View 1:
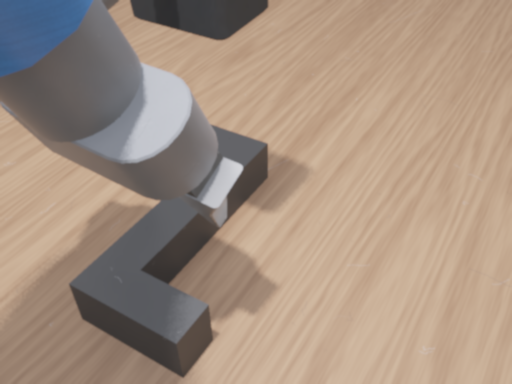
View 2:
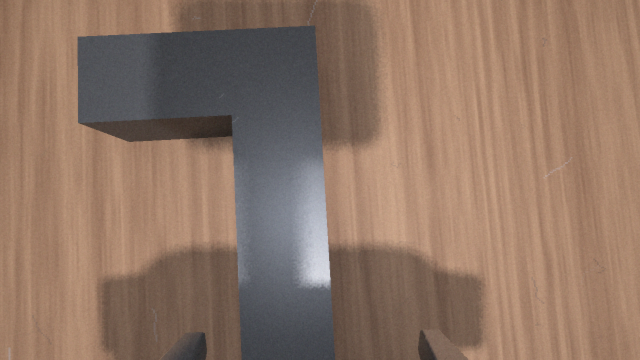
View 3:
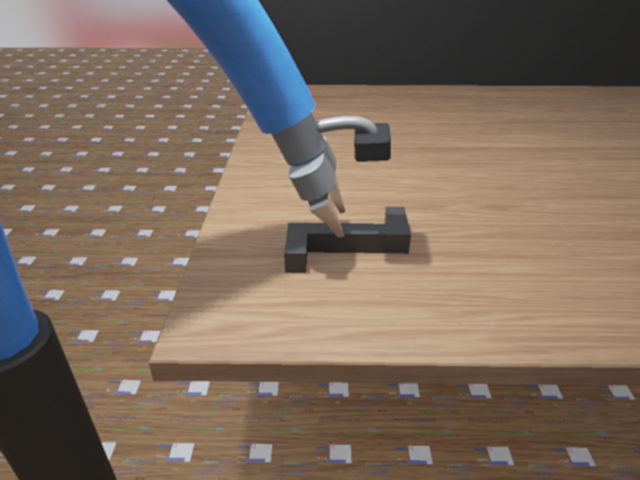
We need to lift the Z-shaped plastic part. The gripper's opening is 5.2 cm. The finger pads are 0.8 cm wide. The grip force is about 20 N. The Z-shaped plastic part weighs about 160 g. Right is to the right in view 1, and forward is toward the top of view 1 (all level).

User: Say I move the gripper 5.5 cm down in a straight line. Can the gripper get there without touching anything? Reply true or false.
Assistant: false
